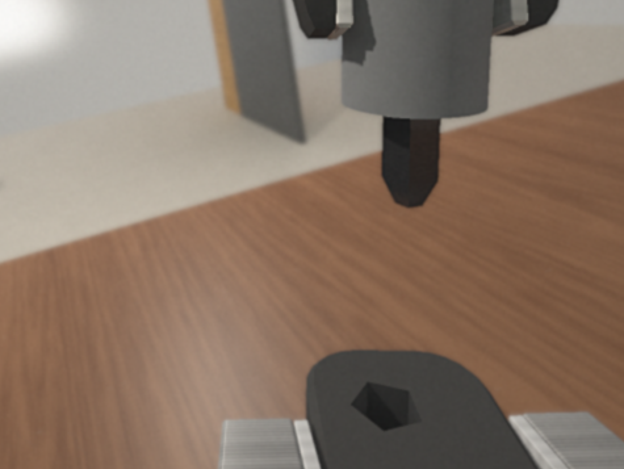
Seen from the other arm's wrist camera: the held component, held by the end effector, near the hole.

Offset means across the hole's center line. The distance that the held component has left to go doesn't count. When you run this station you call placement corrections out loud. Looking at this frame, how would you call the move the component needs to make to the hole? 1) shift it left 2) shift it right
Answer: 1
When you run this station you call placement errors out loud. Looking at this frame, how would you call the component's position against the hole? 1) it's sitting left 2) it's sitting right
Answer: 2
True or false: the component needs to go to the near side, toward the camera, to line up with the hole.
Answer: True
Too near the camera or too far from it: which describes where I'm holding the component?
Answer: Too far from it.
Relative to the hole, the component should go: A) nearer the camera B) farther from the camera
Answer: A
